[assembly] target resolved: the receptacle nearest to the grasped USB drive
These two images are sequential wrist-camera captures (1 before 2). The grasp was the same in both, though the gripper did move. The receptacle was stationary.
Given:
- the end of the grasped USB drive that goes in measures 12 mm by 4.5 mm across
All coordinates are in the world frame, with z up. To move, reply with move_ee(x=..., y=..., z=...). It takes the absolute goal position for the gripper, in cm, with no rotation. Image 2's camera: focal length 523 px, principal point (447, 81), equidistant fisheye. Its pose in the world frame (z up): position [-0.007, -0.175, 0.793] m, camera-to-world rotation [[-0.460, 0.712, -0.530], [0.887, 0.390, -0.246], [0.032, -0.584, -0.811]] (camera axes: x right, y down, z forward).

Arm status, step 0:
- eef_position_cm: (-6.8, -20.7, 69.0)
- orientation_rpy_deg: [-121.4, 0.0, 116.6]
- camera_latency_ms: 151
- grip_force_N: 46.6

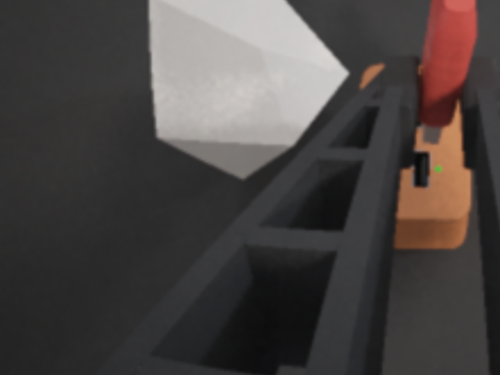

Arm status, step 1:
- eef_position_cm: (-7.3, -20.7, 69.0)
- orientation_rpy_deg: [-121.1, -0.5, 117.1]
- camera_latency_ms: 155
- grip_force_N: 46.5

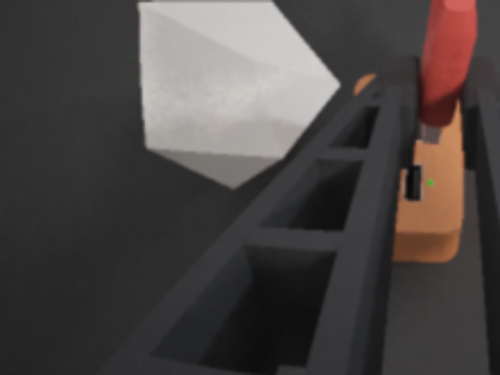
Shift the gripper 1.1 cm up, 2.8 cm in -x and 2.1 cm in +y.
move_ee(x=-10.1, y=-18.6, z=70.1)
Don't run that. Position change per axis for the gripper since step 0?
(-0.5, 0.0, 0.0)
